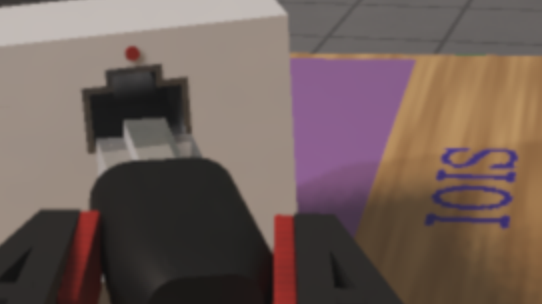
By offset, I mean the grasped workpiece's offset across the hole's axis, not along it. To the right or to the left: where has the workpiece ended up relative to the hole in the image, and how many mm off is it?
To the left, 1 mm

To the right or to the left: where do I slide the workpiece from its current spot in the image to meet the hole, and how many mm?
To the right, 1 mm

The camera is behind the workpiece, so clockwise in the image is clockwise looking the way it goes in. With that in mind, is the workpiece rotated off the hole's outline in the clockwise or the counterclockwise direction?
It's rotated off in the clockwise direction.
